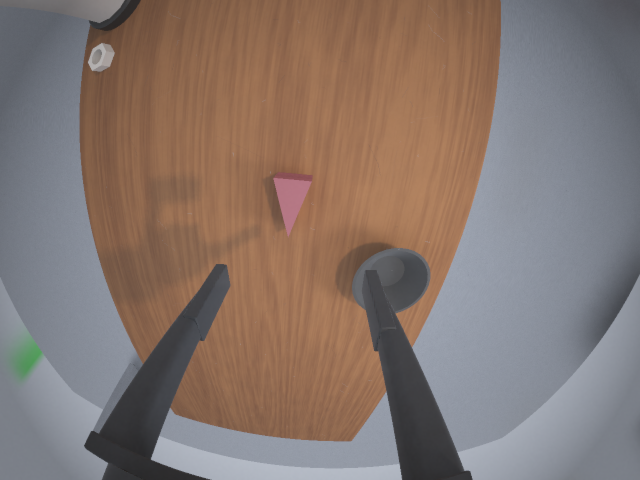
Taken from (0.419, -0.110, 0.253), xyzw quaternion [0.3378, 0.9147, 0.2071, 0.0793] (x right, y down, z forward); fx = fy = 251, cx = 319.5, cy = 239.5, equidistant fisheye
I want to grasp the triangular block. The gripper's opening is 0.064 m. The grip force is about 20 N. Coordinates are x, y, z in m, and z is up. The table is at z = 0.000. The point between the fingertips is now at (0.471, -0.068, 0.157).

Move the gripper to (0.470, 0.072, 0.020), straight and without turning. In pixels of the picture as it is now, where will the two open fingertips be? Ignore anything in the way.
(362, 285) and (413, 285)

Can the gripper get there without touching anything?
No.

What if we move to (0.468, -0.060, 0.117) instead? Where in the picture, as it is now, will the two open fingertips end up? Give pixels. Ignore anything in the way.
(260, 245) and (364, 248)

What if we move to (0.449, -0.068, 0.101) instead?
(278, 208) and (377, 212)
